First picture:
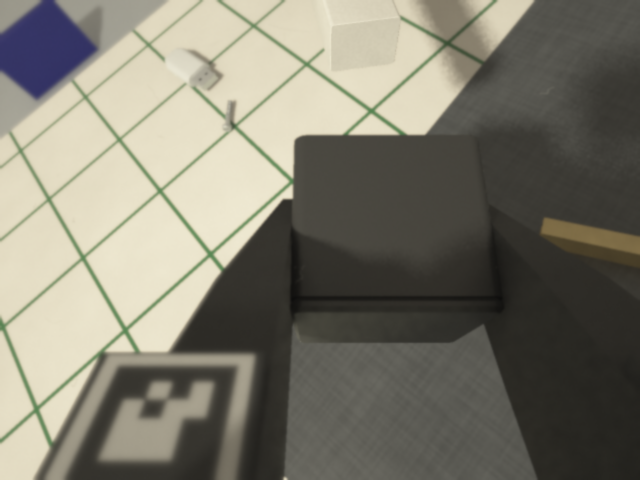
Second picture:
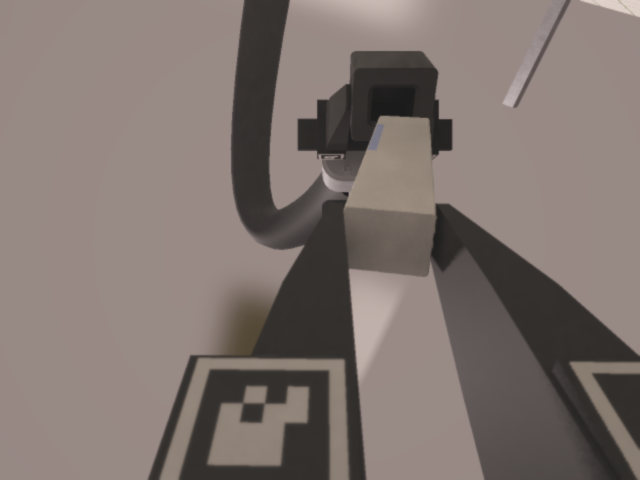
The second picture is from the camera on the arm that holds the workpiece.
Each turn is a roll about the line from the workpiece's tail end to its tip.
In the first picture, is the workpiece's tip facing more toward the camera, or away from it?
Toward
